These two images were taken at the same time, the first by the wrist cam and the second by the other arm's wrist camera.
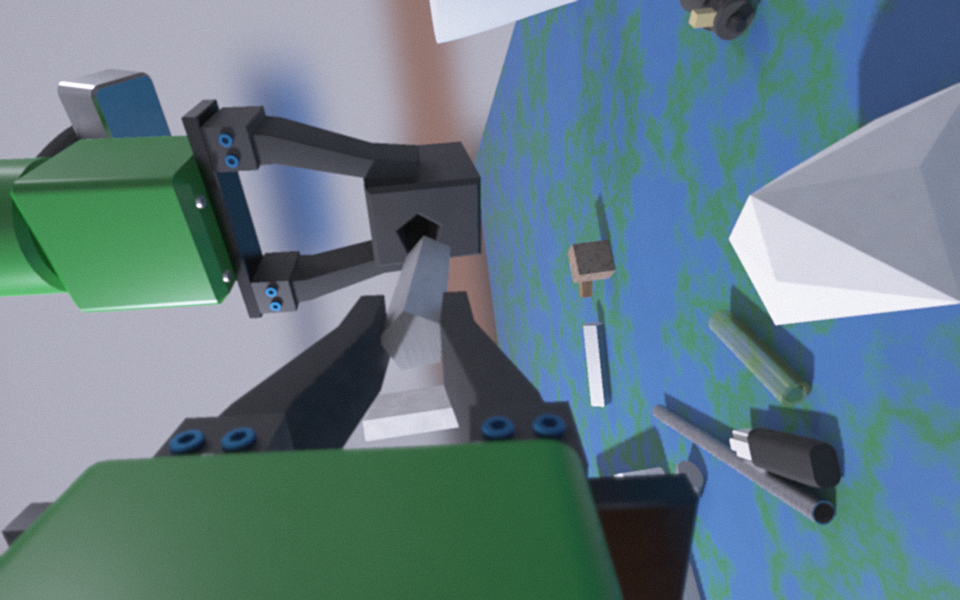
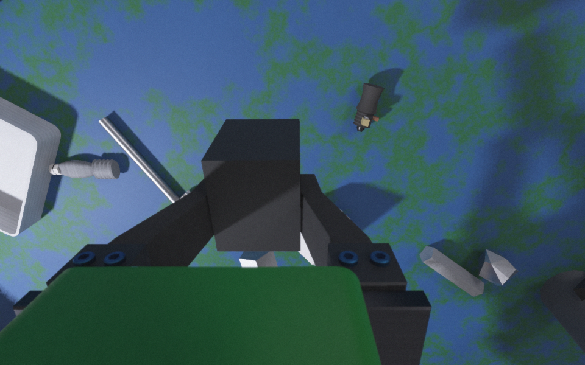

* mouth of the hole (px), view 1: (419, 234)
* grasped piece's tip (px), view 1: (430, 258)
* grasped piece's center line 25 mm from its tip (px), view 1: (425, 280)
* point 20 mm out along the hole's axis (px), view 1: (426, 259)
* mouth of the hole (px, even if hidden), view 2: (255, 226)
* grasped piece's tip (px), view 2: (256, 251)
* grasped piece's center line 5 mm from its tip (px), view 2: (258, 259)
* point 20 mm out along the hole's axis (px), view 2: (258, 256)
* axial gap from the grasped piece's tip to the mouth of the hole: 17.9 mm
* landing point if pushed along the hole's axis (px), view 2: (253, 224)
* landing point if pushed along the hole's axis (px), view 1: (424, 237)

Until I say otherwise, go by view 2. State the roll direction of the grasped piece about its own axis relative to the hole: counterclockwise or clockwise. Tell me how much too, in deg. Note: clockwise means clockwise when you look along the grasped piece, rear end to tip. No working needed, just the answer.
11 degrees counterclockwise

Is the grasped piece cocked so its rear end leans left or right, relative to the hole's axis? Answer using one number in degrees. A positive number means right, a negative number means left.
11

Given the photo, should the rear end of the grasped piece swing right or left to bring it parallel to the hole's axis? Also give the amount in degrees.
11 degrees left

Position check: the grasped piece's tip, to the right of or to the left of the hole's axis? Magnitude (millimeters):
1.0 mm left

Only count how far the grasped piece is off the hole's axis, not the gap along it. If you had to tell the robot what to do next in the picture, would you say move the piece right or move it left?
I'd say move it right.

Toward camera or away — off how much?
2.1 mm away from the camera.

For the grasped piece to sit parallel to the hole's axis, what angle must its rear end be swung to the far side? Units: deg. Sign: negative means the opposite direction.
13

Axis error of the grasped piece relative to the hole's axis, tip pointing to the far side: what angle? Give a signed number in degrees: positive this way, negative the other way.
13
